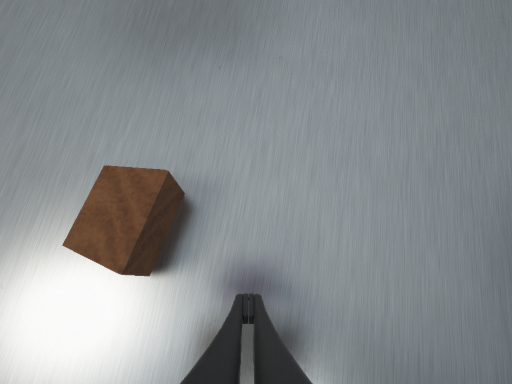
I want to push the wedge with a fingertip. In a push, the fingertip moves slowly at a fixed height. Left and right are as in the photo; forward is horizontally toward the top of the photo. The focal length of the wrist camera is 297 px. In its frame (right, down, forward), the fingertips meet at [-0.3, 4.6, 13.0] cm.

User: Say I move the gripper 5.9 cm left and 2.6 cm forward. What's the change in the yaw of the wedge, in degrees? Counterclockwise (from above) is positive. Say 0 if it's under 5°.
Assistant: -22
